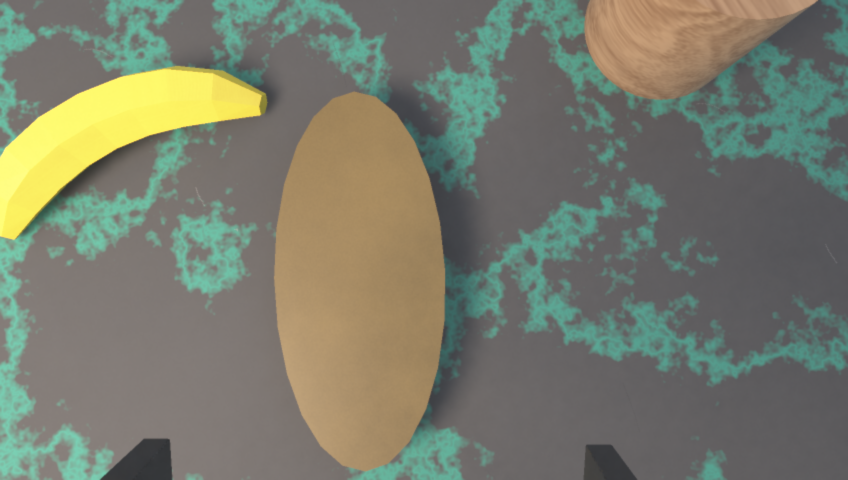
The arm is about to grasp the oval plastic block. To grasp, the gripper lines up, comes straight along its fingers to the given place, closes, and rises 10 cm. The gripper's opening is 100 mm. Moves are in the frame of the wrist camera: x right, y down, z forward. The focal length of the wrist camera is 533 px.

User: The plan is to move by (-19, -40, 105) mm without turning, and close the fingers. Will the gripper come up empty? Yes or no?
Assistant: No

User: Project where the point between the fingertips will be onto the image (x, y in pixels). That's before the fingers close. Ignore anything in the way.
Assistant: (355, 271)
